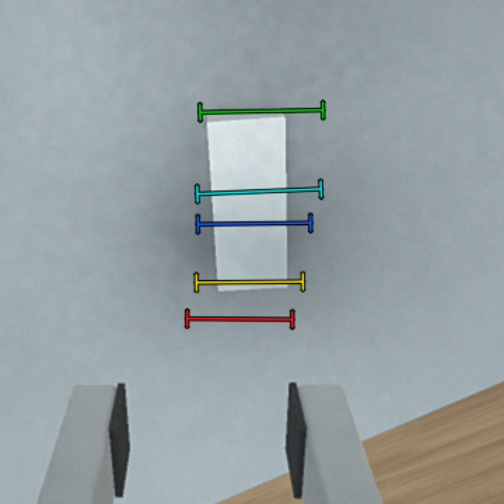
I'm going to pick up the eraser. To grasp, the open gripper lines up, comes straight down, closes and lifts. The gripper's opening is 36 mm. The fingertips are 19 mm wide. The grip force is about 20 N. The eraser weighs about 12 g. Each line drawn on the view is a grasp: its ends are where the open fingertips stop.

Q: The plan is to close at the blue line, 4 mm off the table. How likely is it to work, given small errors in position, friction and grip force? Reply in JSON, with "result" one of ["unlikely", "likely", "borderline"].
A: {"result": "likely"}
